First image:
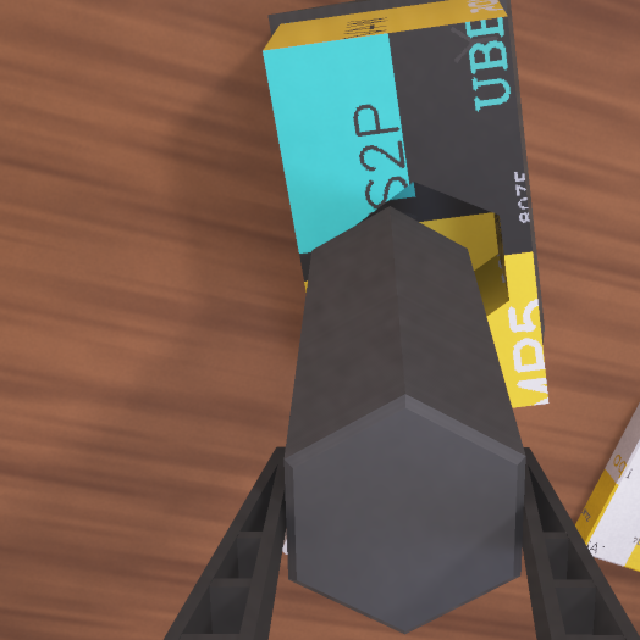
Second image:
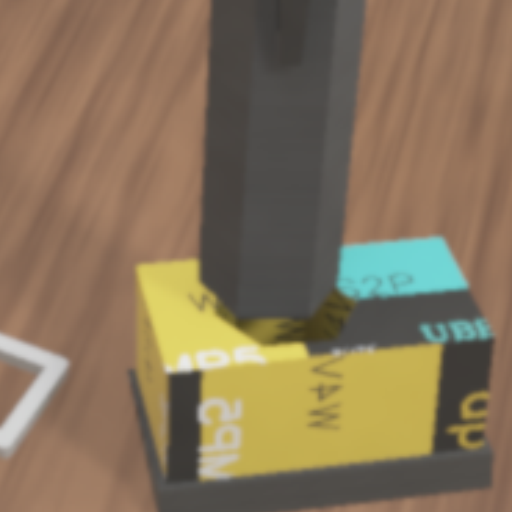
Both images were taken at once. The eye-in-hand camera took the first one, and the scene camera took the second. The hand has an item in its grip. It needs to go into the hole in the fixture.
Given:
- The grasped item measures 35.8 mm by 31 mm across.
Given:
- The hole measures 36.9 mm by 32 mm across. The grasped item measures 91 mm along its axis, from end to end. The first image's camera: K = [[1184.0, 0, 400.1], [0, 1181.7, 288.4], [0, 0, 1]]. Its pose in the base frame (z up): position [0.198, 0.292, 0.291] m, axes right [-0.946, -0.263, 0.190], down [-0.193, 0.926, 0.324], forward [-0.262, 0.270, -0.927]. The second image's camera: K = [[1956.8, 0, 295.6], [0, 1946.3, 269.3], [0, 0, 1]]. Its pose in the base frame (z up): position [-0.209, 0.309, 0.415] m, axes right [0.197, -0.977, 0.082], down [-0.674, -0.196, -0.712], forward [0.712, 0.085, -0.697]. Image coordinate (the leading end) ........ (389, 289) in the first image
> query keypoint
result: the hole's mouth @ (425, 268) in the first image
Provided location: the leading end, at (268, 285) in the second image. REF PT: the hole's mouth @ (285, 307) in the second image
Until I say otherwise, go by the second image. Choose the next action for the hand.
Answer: Roll the item 8 deg counterclockwise, as seen from its tail end. Move the item 4.6 mm right and 6.9 mm toward the camera. Then push it straight in.
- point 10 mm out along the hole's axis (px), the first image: (426, 286)
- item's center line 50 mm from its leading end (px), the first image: (396, 391)
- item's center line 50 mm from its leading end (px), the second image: (280, 114)
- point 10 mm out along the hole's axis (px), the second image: (287, 273)
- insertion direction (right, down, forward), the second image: [-0.04, 0.83, 0.55]
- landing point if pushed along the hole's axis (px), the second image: (267, 291)
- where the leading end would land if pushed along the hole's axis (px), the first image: (389, 286)
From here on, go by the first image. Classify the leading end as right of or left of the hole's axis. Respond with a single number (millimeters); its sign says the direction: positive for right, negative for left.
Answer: -7.3
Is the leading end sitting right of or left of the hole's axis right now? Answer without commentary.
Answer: left
